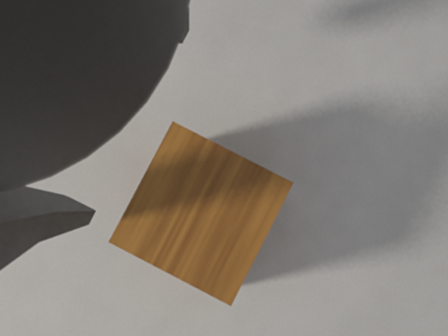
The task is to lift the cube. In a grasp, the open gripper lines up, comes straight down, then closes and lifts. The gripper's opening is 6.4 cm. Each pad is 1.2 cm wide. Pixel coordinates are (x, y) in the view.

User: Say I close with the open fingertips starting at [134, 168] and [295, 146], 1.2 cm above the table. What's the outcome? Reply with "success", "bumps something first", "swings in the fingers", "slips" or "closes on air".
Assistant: slips
